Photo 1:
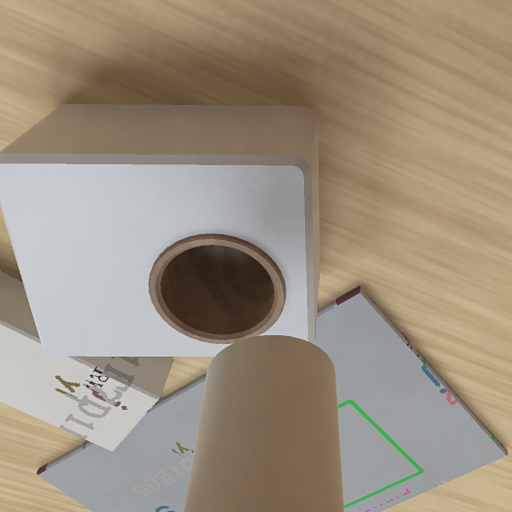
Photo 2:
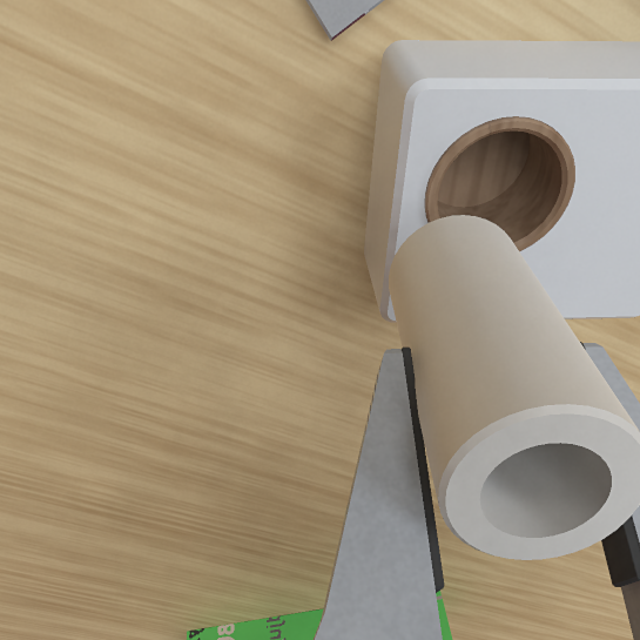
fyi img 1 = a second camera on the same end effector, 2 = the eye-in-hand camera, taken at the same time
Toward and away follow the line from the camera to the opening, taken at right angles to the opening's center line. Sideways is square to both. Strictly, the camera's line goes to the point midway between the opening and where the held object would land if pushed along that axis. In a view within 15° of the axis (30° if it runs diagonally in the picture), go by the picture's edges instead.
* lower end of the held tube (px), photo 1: (271,377)
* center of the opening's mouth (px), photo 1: (217,294)
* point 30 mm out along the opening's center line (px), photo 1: (177,418)
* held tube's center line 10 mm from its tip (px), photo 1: (268,435)
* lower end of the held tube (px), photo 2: (453,277)
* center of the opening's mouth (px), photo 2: (500,195)
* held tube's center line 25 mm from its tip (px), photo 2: (486,356)
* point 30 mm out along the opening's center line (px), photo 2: (555,276)
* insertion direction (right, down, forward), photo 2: [-0.06, -0.64, 0.76]
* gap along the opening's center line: 24.7 mm
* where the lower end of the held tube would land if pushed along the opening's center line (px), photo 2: (423,211)
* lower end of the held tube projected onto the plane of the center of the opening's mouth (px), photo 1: (285,282)
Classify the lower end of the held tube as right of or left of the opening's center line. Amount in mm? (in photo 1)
13.6 mm right
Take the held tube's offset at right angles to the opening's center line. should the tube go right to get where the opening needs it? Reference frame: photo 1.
no
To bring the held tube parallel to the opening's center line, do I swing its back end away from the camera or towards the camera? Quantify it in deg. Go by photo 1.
5 degrees towards
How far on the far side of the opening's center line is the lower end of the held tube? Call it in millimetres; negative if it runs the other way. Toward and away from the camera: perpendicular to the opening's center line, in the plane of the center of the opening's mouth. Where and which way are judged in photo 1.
-6.7
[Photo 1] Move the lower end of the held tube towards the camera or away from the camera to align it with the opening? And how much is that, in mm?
6.7 mm away
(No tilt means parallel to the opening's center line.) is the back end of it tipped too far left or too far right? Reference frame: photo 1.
right
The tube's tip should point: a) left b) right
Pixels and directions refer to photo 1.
b
